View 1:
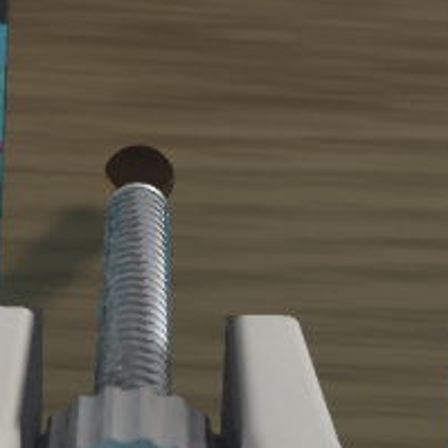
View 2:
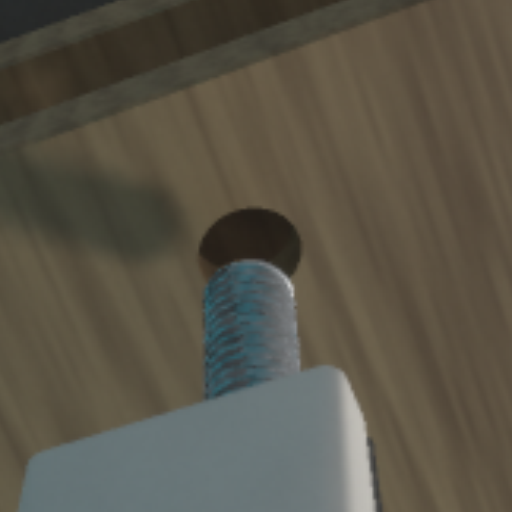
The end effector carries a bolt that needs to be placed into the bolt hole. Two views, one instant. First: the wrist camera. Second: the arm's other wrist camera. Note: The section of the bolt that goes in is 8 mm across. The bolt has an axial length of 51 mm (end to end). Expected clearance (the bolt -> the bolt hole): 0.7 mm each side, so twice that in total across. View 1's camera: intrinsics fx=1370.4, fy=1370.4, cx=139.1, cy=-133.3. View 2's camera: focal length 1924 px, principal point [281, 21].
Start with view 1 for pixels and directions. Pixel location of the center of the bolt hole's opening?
[138, 178]
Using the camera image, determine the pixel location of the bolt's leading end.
[137, 208]
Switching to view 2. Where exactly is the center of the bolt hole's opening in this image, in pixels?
[250, 253]
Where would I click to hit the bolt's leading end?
[248, 295]
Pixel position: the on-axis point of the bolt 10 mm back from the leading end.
[251, 365]
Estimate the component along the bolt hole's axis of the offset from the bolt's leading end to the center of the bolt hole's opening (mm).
6
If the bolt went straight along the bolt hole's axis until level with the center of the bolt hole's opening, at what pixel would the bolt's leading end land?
[238, 258]
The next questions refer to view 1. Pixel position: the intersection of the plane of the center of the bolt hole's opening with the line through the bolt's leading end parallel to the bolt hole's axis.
[138, 187]
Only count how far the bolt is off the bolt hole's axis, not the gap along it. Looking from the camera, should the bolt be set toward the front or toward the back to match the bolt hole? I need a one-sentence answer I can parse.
It should be set toward the front.
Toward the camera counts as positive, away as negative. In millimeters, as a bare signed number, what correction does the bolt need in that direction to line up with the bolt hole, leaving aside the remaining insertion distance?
1
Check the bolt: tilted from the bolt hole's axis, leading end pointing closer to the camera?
Yes
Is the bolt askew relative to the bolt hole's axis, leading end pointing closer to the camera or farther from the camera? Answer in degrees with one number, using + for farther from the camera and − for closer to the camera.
-8
